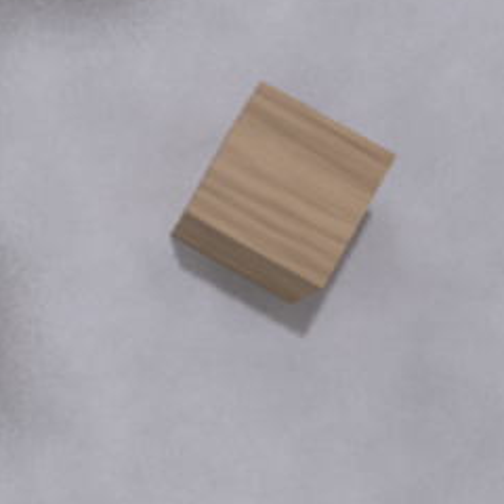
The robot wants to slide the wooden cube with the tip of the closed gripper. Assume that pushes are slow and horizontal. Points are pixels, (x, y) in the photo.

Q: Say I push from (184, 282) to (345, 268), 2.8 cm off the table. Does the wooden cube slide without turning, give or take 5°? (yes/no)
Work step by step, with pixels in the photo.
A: In the photo, it goes mostly right.
The center of mass is at (277, 197). Projected to the push's height, it's at (286, 188).
The push's line passes below the center of mass.
Pushing right, below the center of mass, turns it counterclockwise.
Answer: no
